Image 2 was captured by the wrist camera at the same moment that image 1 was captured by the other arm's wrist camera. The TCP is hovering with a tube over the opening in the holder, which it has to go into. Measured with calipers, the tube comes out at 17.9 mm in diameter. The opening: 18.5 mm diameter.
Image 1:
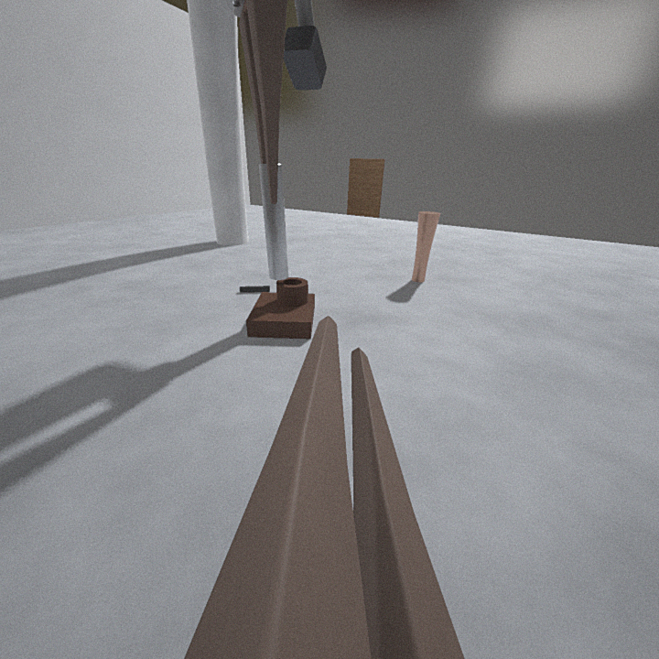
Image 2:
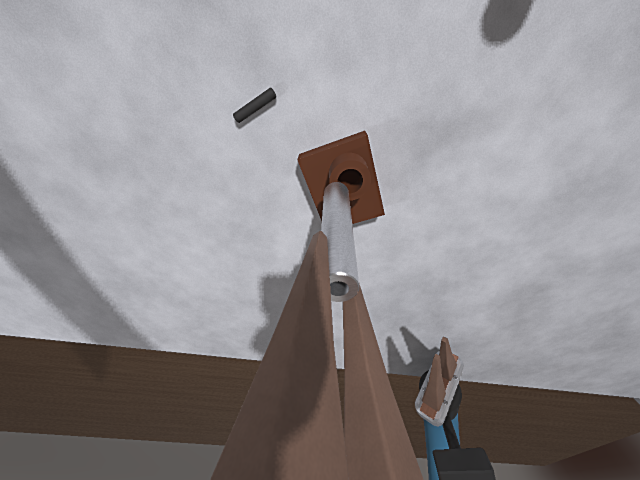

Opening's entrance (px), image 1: [292, 282]
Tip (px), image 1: [279, 276]
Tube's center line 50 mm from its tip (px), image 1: [274, 220]
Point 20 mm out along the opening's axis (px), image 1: [291, 261]
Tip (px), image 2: [336, 193]
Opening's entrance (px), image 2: [350, 181]
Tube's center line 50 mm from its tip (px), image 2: [337, 232]
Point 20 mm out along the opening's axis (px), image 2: [352, 192]
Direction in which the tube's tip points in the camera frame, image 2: [0.03, -0.61, 0.79]
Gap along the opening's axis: 5.7 mm
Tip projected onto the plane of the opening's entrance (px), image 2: [336, 190]
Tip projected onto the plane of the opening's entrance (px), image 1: [279, 282]
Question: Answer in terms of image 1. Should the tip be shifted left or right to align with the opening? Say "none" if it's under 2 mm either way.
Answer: Right
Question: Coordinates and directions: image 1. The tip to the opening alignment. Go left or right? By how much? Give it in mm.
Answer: Right, 12.1 mm
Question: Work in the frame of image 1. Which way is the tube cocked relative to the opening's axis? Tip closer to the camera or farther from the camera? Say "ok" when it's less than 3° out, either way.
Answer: ok
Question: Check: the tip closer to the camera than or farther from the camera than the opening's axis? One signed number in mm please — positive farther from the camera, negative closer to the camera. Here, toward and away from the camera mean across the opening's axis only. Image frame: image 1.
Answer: -1.8
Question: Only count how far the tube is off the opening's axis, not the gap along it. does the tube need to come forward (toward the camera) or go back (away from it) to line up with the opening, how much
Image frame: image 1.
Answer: back, 1.8 mm
